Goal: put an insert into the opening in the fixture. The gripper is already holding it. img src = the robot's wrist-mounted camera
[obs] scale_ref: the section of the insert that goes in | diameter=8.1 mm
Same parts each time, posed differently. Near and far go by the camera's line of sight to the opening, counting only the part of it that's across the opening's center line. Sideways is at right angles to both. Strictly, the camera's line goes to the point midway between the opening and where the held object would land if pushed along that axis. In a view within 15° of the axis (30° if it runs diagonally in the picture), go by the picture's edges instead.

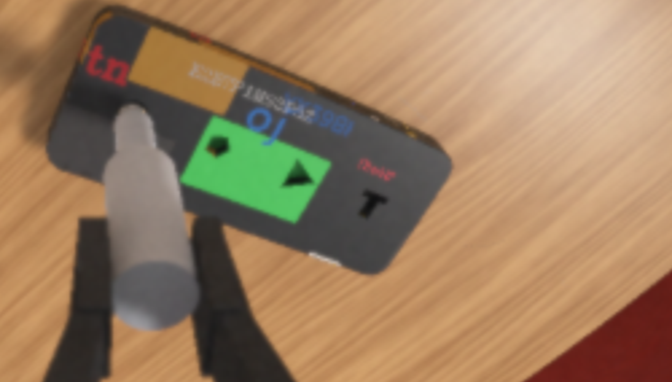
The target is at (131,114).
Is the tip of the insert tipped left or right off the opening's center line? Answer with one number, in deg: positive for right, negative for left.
0
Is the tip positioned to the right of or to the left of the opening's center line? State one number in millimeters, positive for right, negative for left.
0.0
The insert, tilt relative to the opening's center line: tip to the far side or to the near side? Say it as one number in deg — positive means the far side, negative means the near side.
0
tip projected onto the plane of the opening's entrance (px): (131,115)

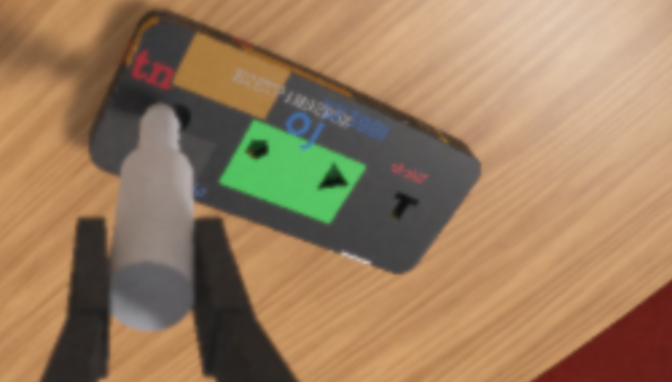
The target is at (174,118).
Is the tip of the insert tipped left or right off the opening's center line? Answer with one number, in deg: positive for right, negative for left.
6
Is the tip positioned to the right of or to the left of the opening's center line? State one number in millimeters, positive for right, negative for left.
-3.9
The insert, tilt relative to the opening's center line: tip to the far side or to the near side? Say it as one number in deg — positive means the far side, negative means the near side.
2
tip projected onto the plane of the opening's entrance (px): (158,110)

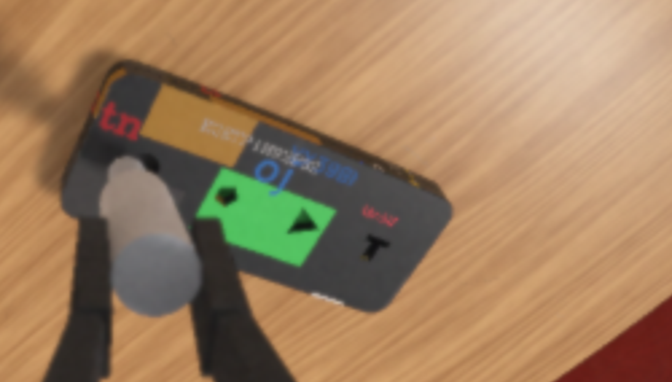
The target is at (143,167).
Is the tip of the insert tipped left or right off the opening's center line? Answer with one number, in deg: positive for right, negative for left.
-3
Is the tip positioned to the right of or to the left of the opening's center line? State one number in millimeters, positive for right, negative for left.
-5.2
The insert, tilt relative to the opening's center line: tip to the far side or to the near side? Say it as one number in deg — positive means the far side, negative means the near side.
15
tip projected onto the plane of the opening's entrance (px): (124,167)

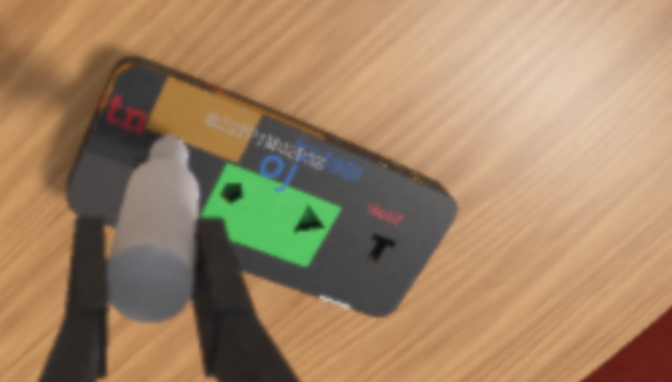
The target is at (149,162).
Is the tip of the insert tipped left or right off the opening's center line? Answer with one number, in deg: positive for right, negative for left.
8
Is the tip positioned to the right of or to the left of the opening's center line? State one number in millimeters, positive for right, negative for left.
6.5
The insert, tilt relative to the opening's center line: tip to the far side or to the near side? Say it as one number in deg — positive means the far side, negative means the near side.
6
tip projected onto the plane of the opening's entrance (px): (169,143)

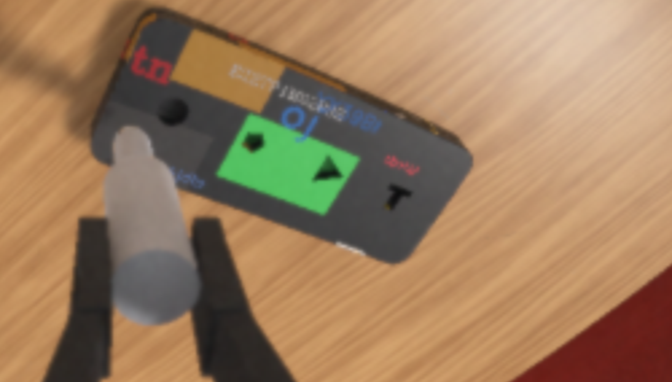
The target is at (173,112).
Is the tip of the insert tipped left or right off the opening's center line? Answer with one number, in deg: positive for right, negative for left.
-1
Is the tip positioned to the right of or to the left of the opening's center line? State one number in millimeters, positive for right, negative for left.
-13.0
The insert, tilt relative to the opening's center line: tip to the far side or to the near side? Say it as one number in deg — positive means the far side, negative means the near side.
7
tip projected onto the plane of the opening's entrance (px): (128,121)

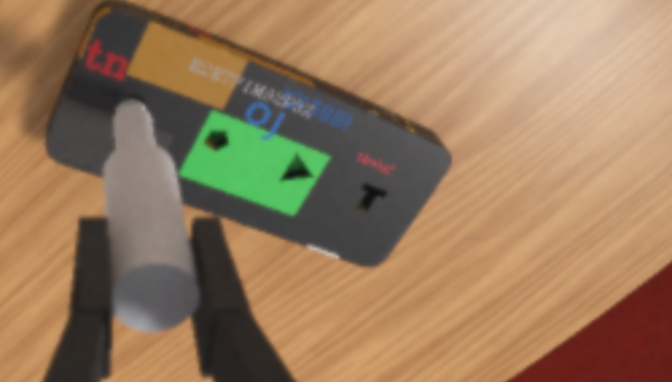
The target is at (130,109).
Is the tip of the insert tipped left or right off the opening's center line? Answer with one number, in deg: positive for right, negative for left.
0
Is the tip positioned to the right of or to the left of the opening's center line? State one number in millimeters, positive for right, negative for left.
0.0
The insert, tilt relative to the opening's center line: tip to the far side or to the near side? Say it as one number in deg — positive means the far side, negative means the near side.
0
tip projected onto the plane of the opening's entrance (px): (130,109)

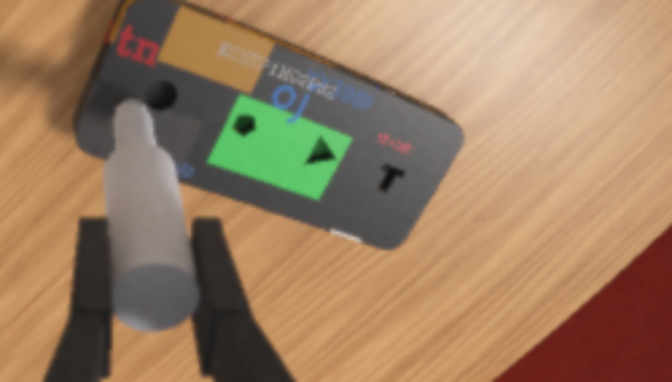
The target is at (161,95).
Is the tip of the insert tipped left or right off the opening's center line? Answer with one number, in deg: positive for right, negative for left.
6
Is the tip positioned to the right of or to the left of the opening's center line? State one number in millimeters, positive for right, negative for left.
-9.3
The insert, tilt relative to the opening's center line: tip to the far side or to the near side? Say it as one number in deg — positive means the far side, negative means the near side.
-1
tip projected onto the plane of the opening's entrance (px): (129,108)

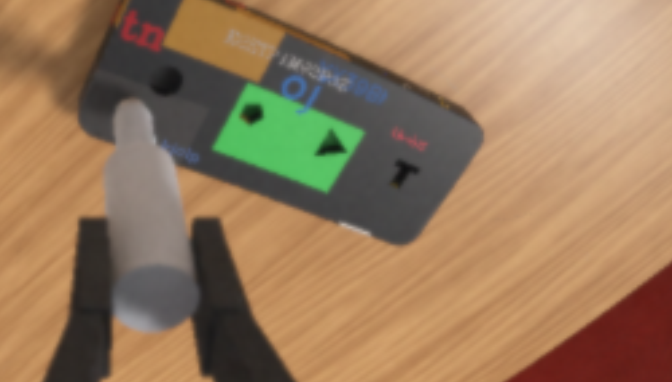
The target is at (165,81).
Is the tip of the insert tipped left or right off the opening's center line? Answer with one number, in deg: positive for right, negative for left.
0
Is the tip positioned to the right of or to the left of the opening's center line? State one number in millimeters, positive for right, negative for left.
-10.6
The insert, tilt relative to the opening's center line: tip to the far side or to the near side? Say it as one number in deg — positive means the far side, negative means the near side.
0
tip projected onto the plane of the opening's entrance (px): (130,107)
